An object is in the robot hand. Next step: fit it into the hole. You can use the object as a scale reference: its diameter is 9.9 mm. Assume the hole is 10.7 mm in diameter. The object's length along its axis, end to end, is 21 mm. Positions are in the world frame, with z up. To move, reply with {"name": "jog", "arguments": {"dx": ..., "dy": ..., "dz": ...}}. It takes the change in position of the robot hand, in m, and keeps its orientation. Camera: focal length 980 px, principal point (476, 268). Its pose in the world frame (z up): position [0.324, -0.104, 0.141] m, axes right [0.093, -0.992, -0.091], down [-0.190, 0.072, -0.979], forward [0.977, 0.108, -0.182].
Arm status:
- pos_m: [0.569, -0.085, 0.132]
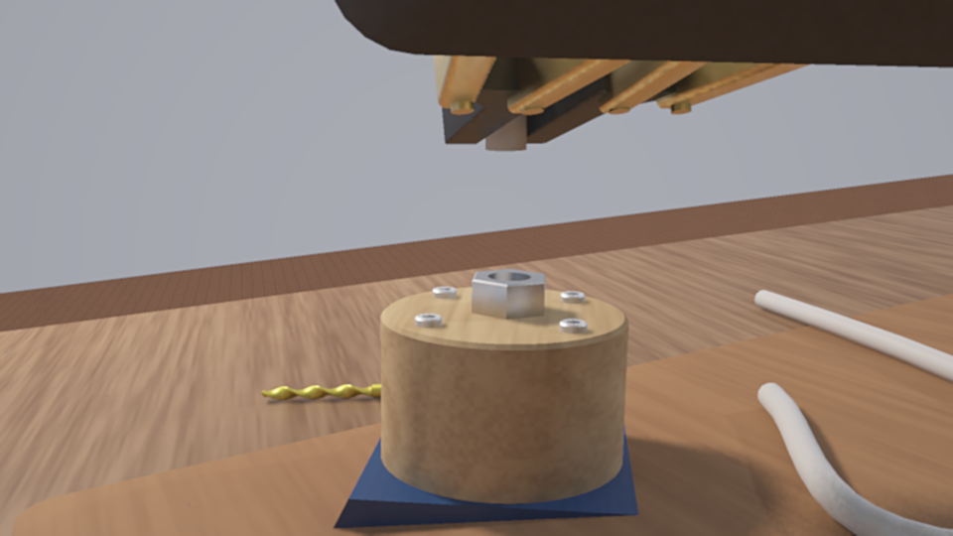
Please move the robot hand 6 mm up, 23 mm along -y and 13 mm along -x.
{"name": "jog", "arguments": {"dx": -0.013, "dy": -0.023, "dz": 0.006}}
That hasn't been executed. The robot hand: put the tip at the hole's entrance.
{"name": "jog", "arguments": {"dx": -0.005, "dy": 0.001, "dz": -0.030}}
